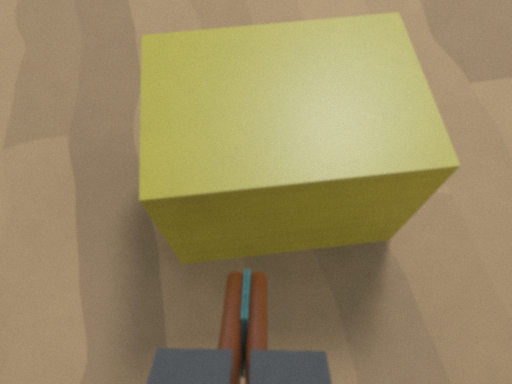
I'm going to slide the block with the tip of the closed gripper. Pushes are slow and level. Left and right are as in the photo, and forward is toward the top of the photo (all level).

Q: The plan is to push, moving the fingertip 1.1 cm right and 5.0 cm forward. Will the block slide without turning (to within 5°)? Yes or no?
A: Yes

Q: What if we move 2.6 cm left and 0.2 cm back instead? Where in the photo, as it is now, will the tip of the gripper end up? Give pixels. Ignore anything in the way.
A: [154, 304]

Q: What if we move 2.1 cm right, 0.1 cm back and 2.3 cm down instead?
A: [313, 313]

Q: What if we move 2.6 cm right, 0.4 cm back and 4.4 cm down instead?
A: [318, 329]

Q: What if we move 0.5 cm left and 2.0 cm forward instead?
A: [232, 230]

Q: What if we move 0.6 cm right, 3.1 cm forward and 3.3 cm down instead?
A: [266, 232]
